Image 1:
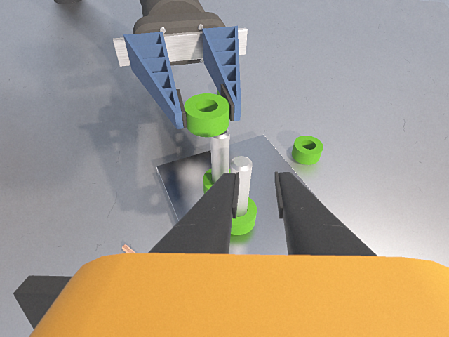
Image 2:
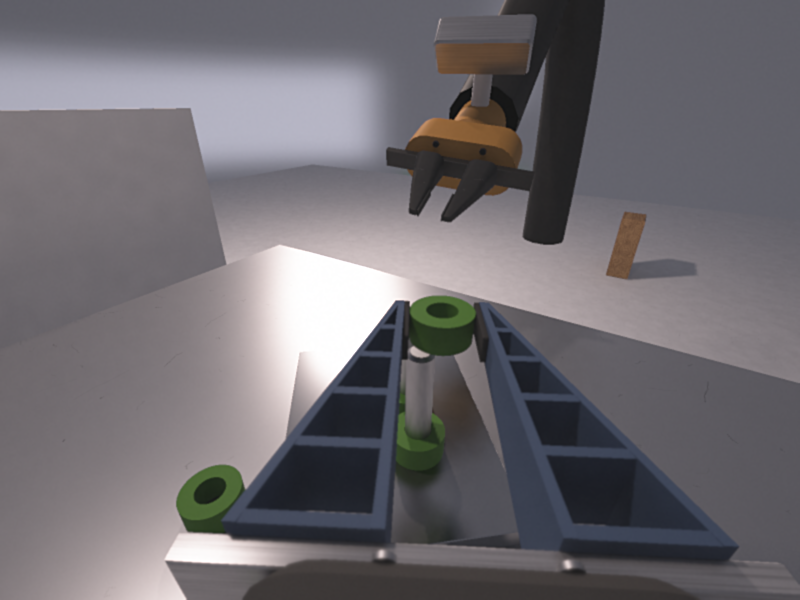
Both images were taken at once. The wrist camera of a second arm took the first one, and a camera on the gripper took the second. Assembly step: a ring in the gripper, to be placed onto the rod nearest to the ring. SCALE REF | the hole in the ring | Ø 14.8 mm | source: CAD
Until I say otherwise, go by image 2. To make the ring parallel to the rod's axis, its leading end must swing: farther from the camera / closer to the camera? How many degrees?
0.0°
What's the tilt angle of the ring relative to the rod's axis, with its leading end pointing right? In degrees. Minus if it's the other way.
0.0
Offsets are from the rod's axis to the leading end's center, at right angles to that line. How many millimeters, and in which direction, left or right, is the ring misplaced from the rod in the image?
9.0 mm, right
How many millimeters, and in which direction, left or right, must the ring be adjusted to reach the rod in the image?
9.0 mm, left
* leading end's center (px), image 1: x=207, y=123
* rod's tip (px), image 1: x=220, y=130
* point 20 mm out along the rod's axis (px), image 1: x=220, y=107
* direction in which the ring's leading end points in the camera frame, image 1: [-0.02, 0.68, 0.73]
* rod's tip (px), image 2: x=420, y=350
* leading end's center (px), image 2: x=440, y=337
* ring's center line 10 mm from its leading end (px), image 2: x=441, y=319
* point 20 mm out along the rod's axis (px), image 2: x=422, y=315
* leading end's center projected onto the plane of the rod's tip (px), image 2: x=439, y=351
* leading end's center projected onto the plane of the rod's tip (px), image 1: x=207, y=132
